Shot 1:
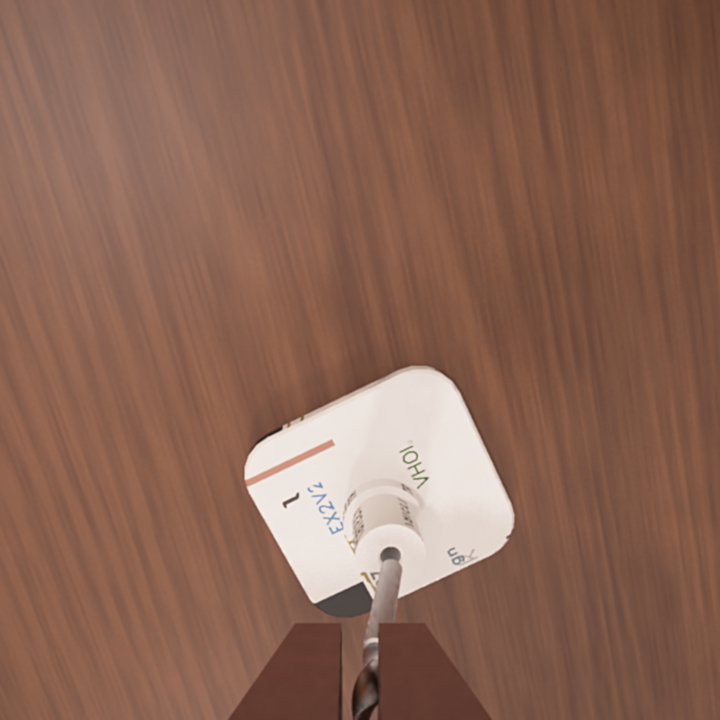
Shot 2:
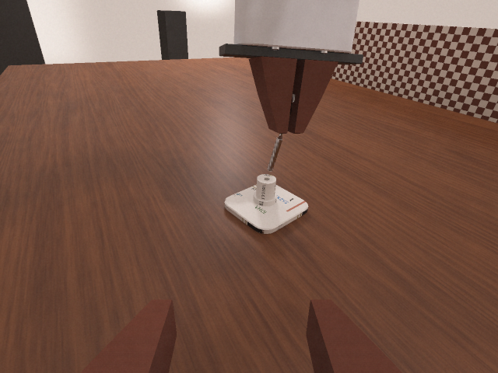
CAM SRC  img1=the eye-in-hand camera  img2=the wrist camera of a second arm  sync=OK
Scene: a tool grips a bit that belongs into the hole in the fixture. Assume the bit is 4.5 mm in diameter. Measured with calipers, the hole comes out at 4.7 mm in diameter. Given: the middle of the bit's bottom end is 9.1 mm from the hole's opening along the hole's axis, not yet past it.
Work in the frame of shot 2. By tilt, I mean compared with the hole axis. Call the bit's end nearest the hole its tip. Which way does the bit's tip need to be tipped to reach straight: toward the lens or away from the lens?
Away from the lens, by 4°.

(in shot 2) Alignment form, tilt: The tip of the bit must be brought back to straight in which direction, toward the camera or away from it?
The tip must be brought back 4° away from the camera.

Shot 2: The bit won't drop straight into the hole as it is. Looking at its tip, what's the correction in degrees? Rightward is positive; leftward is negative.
+11°

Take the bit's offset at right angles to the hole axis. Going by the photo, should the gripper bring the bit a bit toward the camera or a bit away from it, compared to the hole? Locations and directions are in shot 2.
A bit away from the camera, 2.2 mm.

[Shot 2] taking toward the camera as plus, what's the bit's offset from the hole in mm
+2.2 mm

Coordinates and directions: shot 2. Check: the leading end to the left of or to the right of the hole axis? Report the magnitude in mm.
Right, 1.8 mm
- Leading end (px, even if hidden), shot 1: (391, 568)
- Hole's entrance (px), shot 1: (390, 557)
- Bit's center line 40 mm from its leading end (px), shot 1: (364, 707)
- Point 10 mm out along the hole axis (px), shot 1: (396, 582)
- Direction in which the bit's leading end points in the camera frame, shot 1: [0.15, -0.21, 0.97]
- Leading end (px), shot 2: (269, 170)
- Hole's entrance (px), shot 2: (266, 178)
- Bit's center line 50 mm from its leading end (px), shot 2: (289, 108)
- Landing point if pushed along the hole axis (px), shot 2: (268, 180)
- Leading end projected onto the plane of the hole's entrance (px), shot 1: (387, 546)

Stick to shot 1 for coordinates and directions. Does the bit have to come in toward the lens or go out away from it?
out

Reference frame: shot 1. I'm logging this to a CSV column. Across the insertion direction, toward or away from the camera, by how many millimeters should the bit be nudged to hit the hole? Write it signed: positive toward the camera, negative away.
-2.8
